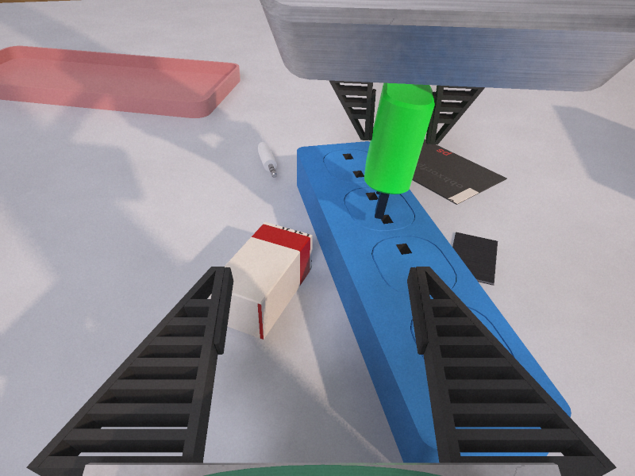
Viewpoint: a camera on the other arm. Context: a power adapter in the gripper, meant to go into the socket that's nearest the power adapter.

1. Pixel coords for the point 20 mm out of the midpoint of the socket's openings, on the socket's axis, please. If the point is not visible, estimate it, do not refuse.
(382, 173)

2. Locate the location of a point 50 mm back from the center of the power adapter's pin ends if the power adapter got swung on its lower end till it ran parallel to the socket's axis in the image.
(391, 108)

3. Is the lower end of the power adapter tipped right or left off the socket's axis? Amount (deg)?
Left, 6°

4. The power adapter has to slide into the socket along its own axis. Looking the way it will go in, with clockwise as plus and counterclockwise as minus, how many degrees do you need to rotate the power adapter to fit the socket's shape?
-21°

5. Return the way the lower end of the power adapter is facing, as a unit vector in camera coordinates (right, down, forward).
[-0.13, 0.78, 0.61]

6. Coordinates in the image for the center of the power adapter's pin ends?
(379, 203)

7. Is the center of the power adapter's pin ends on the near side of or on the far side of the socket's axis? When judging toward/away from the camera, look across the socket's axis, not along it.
Near side

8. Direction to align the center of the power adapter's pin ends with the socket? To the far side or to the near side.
Far side

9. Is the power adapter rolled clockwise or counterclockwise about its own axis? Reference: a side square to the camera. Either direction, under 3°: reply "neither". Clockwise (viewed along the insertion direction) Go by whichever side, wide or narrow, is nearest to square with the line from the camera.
Counterclockwise

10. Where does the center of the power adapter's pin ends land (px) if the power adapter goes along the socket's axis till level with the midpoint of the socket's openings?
(378, 213)

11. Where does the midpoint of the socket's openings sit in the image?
(378, 207)

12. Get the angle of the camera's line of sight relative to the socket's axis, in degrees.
57°
